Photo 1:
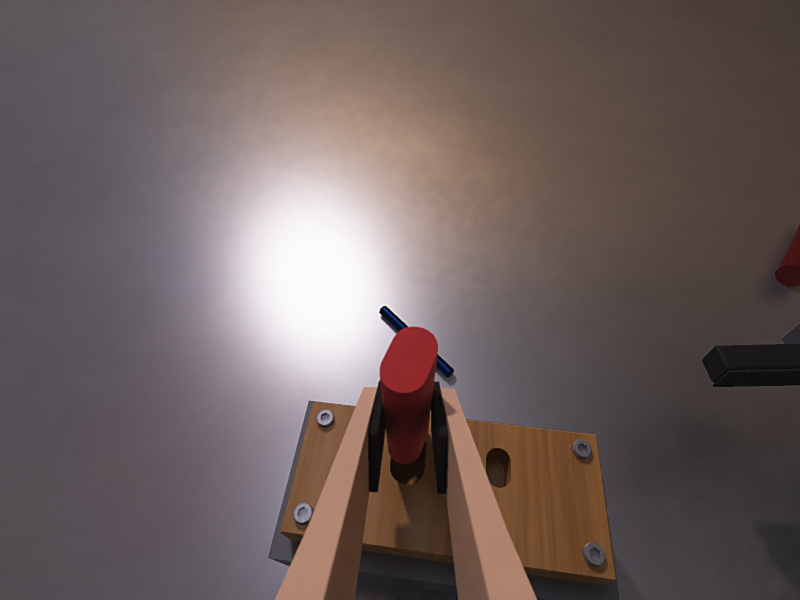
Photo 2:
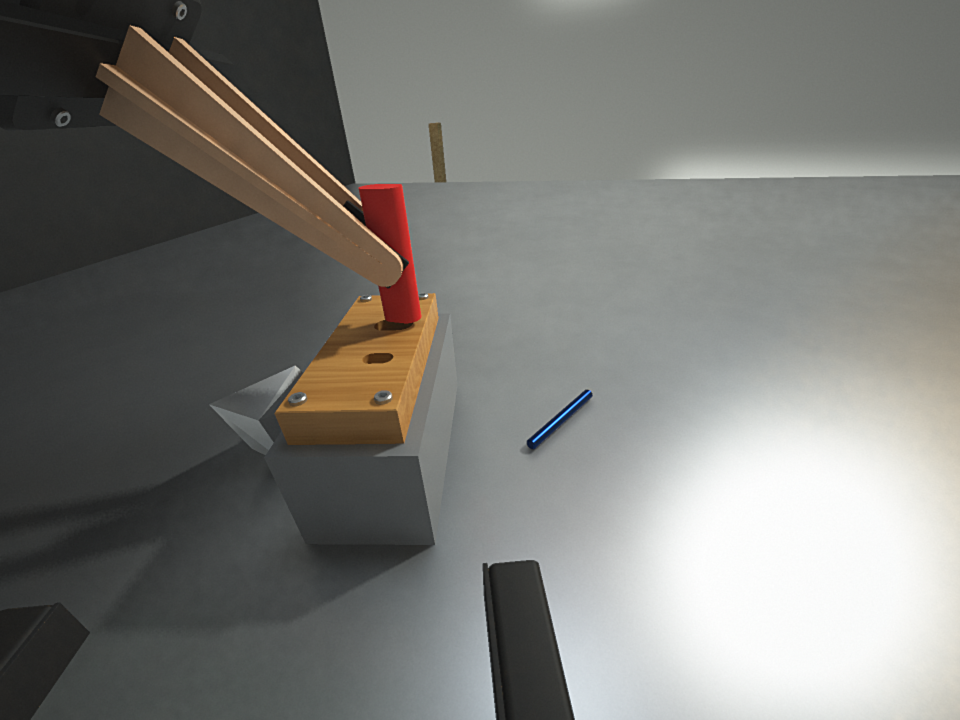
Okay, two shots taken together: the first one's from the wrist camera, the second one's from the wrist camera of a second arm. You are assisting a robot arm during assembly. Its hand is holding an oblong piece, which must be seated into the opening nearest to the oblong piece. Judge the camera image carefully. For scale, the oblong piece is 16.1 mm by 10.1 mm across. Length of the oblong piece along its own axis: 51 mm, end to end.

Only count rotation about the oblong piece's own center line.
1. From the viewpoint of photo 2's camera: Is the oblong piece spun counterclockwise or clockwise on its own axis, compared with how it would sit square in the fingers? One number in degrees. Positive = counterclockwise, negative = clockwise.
-22
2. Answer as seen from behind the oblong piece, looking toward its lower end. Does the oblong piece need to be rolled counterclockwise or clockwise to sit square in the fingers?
Counterclockwise
